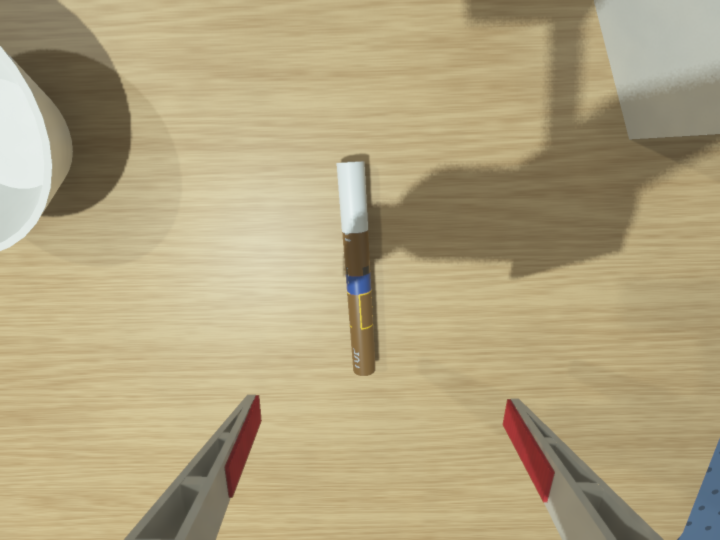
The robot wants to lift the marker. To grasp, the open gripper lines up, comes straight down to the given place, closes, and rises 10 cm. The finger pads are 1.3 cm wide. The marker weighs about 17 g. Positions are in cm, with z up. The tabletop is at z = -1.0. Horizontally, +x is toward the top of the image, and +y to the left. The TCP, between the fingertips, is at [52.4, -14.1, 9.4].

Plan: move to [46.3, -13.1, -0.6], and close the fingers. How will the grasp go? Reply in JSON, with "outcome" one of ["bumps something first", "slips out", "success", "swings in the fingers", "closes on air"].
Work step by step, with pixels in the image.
Open fingertips: [293, 381] and [426, 383]
Their height above the table: 0.4 cm
Way in: clear.
Between the pads: nothing. They close 0.7 cm to the side of it.
Answer: {"outcome": "closes on air"}

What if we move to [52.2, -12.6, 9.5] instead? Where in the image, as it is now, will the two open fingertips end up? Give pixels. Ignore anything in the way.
[223, 413] and [466, 417]

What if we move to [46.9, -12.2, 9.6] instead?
[229, 511] and [447, 514]
